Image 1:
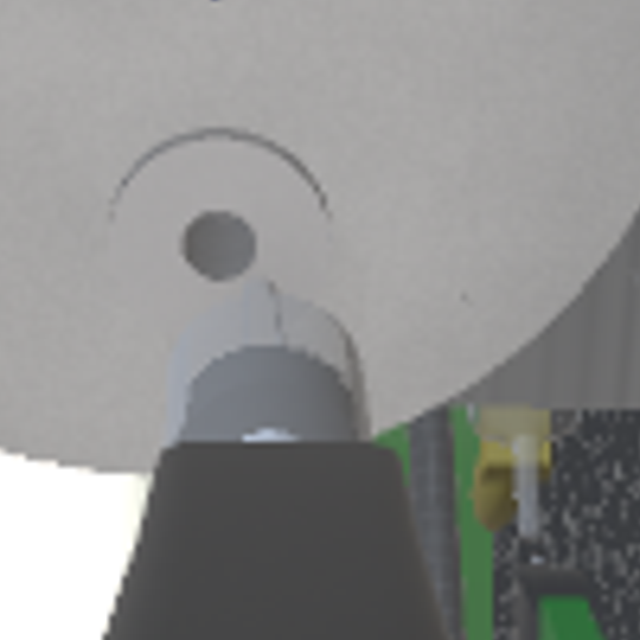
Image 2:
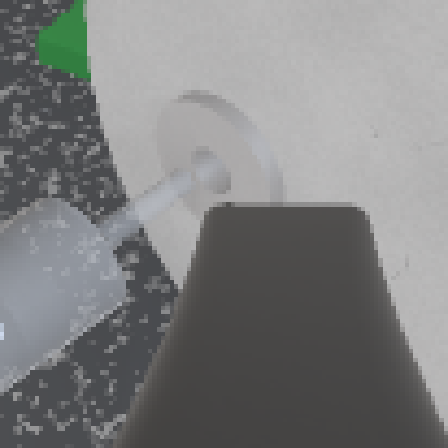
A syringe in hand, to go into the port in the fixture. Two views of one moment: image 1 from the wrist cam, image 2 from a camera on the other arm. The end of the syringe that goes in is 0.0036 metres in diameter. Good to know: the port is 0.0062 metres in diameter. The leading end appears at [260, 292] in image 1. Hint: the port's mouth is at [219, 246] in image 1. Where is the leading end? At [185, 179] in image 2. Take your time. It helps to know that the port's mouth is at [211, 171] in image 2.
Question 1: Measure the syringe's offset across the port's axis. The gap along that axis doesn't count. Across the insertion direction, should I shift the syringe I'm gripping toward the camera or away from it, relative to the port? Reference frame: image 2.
I should shift it toward the camera.

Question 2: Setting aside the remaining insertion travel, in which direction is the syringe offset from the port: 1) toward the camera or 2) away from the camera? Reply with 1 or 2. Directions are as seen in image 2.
2
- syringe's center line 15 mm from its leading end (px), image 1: [264, 371]
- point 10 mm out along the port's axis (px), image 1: [215, 293]
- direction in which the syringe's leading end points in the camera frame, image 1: [-0.05, -0.50, 0.87]
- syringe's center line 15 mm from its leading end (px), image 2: [93, 244]
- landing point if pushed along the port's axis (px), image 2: [187, 178]
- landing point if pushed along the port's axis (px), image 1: [260, 291]
